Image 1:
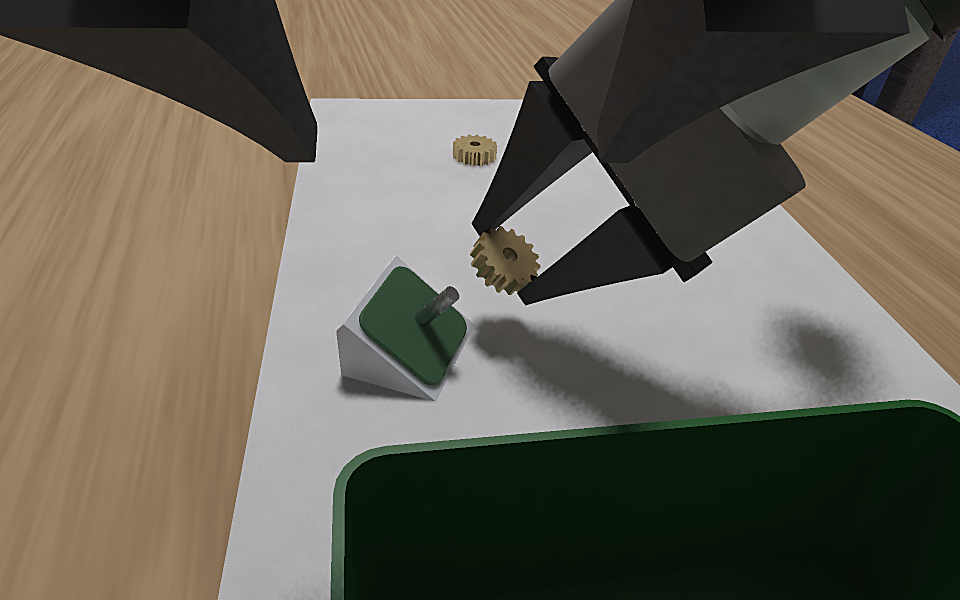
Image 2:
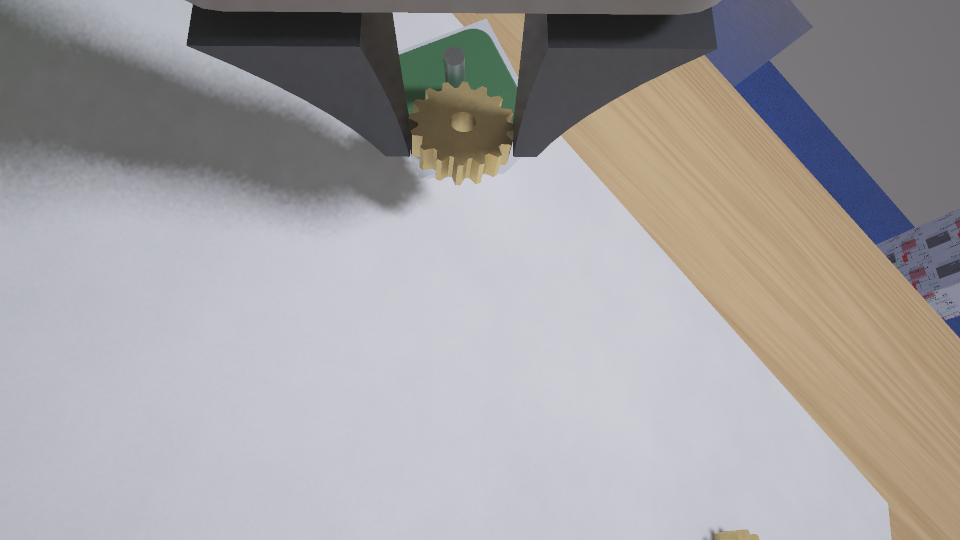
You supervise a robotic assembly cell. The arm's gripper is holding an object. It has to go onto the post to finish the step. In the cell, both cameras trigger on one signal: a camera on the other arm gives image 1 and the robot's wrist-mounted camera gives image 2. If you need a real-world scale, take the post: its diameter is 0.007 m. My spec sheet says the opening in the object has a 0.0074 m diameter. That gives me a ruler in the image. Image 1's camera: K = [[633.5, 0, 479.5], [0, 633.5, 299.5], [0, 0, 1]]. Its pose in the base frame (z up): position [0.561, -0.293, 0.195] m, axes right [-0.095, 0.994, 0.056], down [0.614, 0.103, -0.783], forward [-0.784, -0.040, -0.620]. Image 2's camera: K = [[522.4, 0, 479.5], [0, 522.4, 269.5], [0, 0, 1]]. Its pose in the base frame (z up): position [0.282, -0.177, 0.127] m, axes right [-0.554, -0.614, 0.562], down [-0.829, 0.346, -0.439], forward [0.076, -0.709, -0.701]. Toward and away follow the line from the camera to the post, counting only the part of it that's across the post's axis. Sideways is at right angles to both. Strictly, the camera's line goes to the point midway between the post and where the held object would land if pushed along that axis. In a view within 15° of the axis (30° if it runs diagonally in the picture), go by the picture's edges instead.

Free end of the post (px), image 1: (452, 293)
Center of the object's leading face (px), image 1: (500, 265)
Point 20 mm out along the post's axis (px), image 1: (482, 268)
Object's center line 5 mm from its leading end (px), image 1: (505, 259)
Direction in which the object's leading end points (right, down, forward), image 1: [-0.44, 0.51, 0.74]
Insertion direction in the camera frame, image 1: [-0.62, 0.49, 0.62]
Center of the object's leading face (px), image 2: (460, 143)
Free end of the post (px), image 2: (454, 56)
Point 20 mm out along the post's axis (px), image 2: (451, 10)
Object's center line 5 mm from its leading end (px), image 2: (461, 131)
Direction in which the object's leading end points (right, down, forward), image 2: [-0.12, 0.43, 0.89]
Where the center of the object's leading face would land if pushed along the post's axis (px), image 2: (460, 149)
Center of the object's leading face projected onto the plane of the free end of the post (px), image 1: (494, 270)

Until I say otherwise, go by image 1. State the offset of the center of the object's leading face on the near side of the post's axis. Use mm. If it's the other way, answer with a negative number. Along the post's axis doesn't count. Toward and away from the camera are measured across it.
-33

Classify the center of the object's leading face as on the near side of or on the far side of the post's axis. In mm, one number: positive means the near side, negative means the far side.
-33

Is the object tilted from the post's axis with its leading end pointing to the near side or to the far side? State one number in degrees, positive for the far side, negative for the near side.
10

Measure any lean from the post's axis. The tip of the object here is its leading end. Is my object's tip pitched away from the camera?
Yes.

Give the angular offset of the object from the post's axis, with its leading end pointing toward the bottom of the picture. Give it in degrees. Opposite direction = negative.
8

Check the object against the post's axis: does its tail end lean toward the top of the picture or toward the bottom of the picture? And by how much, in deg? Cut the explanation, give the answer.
8° up
